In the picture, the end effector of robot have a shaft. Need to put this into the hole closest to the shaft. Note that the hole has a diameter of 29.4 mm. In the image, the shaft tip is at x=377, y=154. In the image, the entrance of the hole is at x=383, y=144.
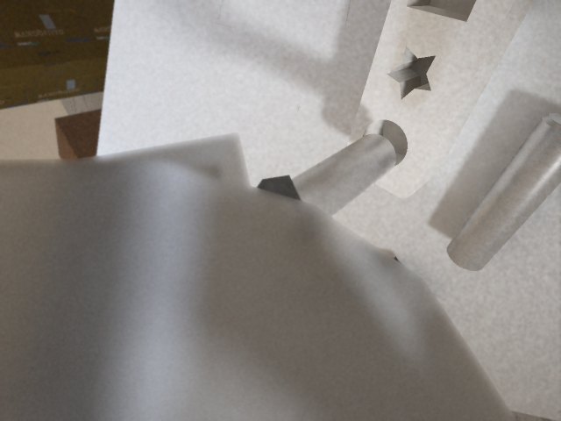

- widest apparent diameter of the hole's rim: 49 px
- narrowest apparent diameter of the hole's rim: 44 px
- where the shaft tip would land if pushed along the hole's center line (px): x=393, y=144
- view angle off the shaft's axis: 36 degrees
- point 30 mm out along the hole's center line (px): x=356, y=160
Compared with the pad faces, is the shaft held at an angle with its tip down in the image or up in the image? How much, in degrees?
up, 3 degrees
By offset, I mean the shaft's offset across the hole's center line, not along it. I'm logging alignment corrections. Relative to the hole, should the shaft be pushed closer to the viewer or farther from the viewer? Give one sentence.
It should be pushed farther from the viewer.
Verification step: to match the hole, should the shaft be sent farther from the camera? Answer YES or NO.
YES
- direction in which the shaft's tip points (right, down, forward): [0.70, -0.45, 0.56]
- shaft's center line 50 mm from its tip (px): x=320, y=192
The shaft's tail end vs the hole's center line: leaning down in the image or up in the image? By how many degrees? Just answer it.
down, 2 degrees
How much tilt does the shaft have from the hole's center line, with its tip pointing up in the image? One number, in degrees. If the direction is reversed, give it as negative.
2
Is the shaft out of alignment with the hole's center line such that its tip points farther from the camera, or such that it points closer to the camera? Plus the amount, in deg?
closer, 2 degrees
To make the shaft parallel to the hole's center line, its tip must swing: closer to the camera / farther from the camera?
farther
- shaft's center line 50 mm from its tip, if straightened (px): x=321, y=187
